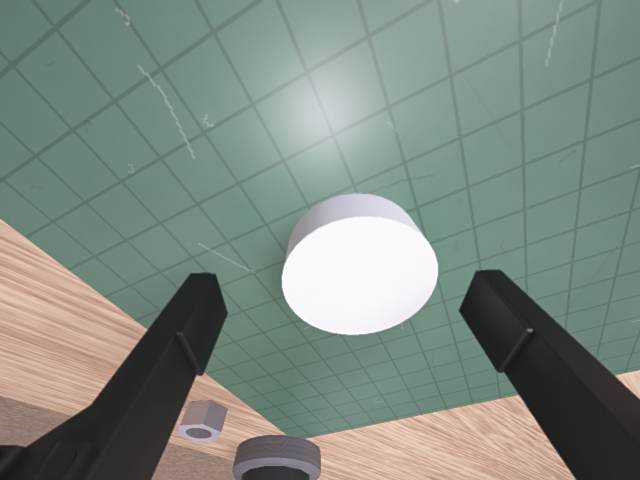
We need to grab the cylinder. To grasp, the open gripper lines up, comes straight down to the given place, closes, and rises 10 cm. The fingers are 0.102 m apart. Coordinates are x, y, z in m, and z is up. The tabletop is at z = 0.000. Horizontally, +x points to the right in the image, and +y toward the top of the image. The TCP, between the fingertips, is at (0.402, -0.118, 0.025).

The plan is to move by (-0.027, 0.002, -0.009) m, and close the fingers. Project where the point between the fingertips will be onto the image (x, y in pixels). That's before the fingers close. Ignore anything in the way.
(282, 274)

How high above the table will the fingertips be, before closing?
0.016 m

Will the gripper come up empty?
Yes.
